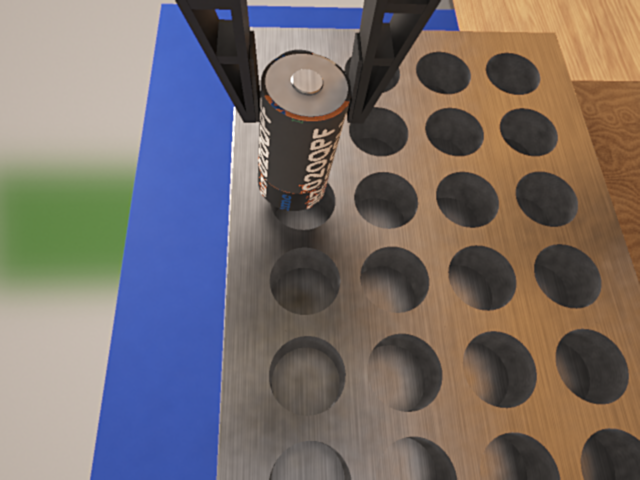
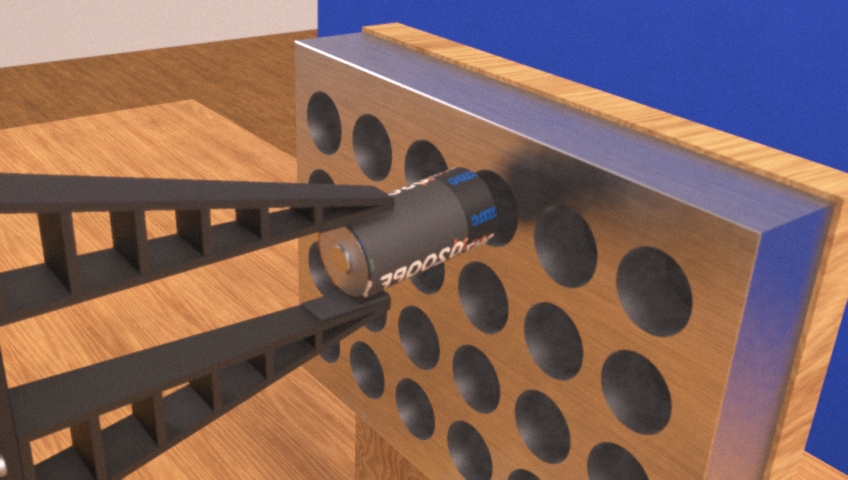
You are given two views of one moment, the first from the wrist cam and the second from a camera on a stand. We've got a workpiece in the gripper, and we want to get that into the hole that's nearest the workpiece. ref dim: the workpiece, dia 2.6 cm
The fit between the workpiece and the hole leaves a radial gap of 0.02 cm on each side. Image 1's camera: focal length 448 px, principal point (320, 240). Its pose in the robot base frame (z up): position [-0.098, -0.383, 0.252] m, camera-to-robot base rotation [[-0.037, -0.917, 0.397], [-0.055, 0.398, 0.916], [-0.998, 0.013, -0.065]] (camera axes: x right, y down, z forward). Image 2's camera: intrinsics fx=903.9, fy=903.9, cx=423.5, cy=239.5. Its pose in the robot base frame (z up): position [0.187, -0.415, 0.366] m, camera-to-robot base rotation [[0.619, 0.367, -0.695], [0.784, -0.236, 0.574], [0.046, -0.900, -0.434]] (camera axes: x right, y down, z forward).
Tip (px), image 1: (291, 181)
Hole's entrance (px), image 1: (303, 200)
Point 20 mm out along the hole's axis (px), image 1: (304, 173)
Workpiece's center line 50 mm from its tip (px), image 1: (307, 83)
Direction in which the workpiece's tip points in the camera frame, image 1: [-0.14, 0.44, 0.89]
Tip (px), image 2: (469, 205)
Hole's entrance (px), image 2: (490, 208)
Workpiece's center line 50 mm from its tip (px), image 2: (343, 258)
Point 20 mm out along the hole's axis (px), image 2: (443, 222)
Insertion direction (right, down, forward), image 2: [0.78, -0.24, 0.57]
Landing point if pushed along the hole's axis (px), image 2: (494, 198)
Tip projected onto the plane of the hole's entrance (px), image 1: (292, 196)
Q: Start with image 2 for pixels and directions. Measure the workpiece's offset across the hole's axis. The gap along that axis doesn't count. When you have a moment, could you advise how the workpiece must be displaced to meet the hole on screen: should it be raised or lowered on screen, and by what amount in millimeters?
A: Lowered, 3 mm
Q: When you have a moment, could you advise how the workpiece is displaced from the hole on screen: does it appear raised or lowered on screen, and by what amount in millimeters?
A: Raised, 3 mm
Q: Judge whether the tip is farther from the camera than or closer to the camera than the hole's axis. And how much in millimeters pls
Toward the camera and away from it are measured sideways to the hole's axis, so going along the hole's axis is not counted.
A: Closer, 4 mm
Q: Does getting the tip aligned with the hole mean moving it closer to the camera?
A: No
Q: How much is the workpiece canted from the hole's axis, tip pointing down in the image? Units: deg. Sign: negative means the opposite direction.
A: -6
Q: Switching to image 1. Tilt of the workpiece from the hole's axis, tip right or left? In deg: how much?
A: Left, 5°
